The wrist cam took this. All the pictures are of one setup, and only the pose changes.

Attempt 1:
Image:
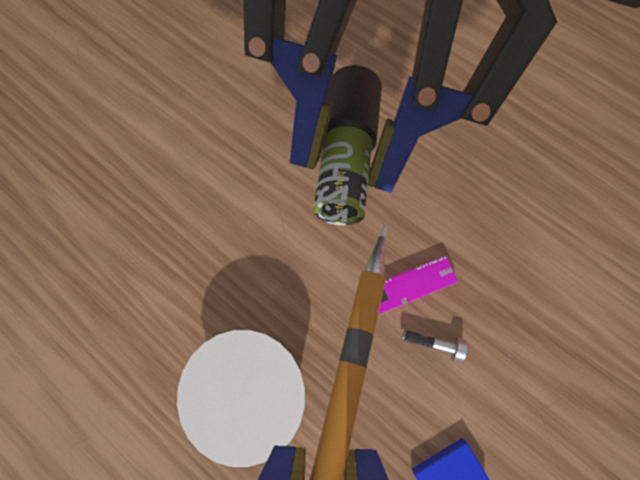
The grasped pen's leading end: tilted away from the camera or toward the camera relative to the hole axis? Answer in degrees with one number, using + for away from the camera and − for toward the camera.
+1
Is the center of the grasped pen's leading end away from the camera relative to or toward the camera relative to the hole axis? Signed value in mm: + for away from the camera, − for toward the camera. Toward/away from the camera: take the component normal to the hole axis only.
+1

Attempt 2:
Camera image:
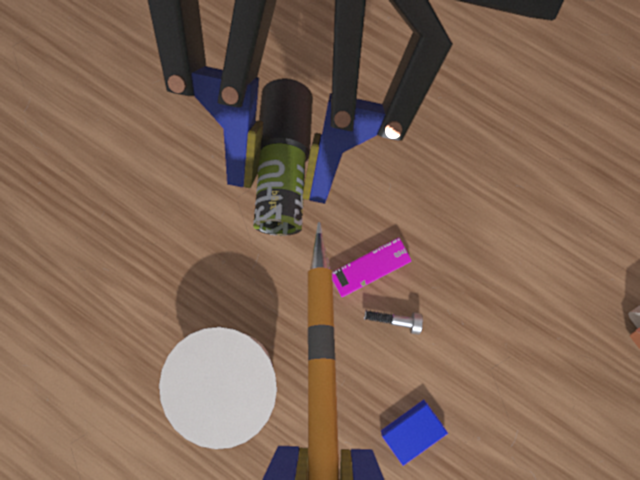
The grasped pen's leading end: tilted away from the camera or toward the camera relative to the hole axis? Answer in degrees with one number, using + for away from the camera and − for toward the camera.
+9
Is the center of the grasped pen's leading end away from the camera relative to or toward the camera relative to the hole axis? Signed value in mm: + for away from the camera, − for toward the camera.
-8

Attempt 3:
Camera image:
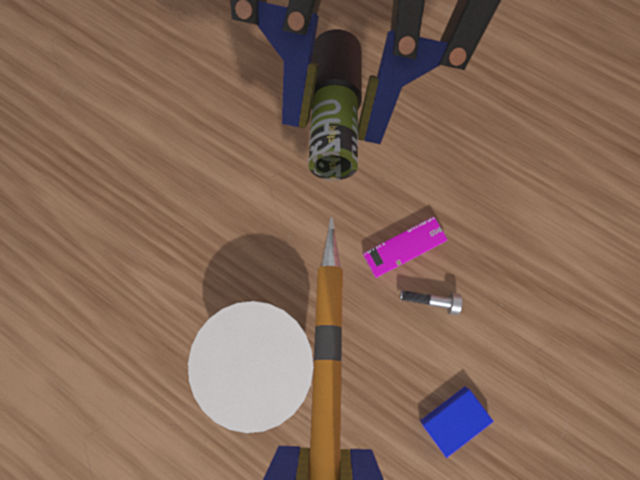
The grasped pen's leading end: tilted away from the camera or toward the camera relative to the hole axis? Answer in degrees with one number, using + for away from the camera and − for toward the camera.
0
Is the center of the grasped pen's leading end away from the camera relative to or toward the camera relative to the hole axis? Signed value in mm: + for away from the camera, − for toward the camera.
0

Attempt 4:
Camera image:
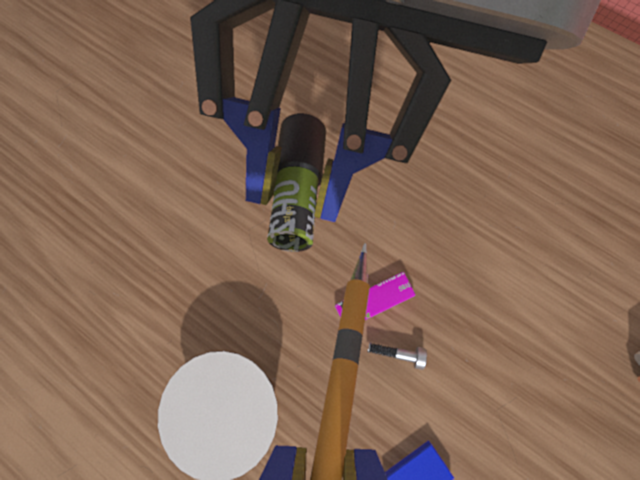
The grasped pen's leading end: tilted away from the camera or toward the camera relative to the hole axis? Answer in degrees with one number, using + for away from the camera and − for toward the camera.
+10
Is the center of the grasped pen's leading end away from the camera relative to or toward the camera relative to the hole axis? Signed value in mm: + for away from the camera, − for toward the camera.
-4

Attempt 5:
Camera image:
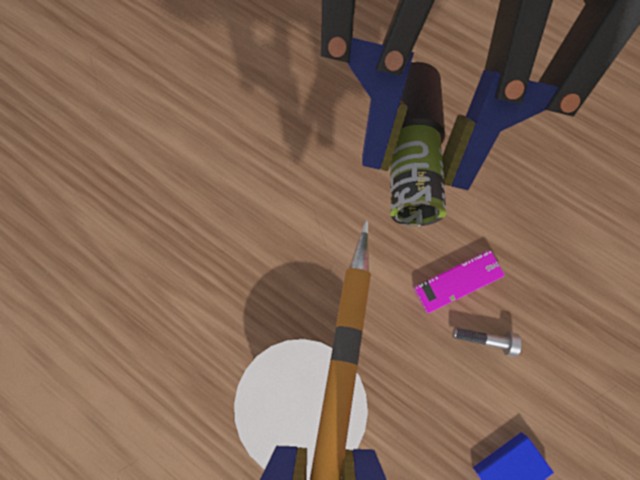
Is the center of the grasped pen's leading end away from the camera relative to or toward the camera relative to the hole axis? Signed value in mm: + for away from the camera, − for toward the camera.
0

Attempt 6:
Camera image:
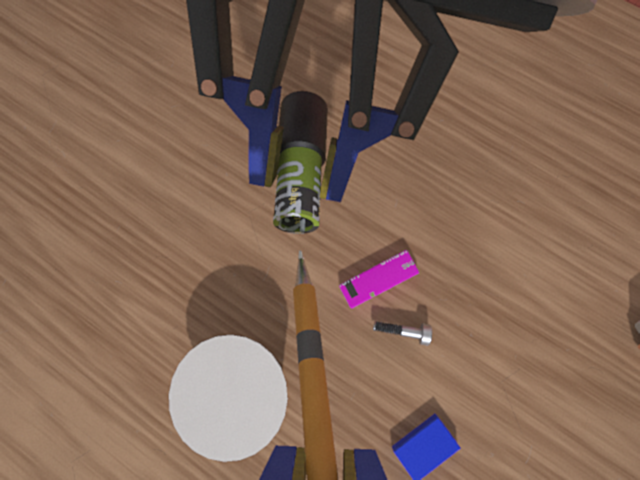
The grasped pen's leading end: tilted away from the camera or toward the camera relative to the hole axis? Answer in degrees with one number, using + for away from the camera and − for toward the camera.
+19
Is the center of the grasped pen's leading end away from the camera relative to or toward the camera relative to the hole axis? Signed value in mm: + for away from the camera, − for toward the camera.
+6

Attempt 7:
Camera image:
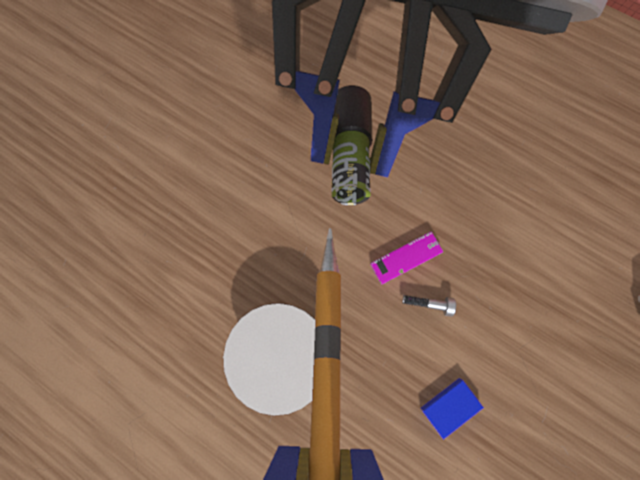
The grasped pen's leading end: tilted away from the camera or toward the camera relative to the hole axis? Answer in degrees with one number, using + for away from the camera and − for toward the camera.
+5
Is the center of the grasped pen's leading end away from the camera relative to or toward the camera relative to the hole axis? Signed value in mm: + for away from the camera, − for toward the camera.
-24
